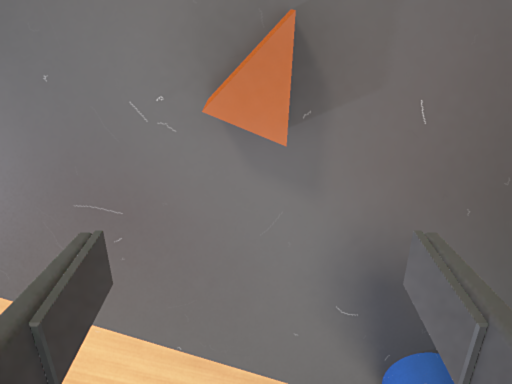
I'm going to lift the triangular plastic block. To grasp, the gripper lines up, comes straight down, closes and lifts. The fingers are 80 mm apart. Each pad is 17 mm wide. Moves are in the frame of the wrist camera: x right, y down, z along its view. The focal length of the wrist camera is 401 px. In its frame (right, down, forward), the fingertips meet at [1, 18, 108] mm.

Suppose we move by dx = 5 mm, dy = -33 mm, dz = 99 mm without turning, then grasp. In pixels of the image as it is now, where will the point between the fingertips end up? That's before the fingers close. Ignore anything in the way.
[266, 162]

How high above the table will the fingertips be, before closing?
12 mm

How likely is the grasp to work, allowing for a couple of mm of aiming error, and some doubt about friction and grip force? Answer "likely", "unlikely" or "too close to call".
unlikely
